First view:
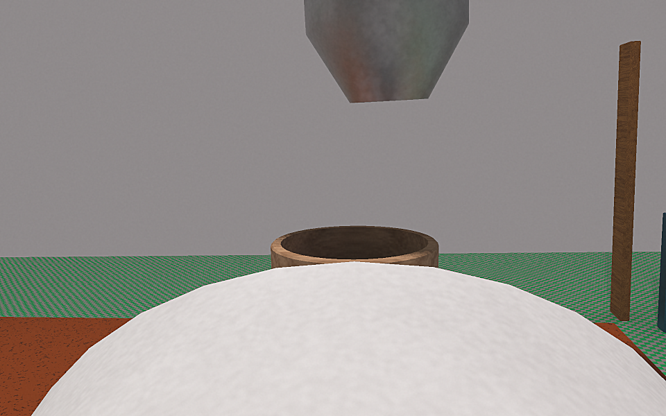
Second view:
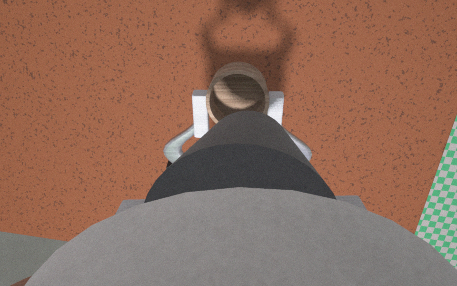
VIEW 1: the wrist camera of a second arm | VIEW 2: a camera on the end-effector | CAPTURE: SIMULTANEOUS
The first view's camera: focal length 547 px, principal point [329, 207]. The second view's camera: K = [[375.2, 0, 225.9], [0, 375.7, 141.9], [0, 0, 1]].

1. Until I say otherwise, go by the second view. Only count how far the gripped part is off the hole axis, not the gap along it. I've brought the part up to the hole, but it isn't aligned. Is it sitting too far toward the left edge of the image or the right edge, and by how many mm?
The right edge, 7 mm

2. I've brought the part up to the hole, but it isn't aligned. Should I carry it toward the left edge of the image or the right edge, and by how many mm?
The left edge, 7 mm

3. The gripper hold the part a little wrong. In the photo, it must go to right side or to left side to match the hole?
Left side

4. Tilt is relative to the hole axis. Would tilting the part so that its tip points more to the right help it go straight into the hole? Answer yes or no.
no

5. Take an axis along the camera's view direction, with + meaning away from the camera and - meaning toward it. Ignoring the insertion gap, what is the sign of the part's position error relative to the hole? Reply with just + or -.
+

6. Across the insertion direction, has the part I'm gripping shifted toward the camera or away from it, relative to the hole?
It has shifted away from the camera.

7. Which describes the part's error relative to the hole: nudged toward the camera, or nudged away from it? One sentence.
It's nudged away from the camera.

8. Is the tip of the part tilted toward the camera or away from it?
toward

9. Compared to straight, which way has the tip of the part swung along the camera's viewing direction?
Toward the camera

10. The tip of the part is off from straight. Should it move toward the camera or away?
away
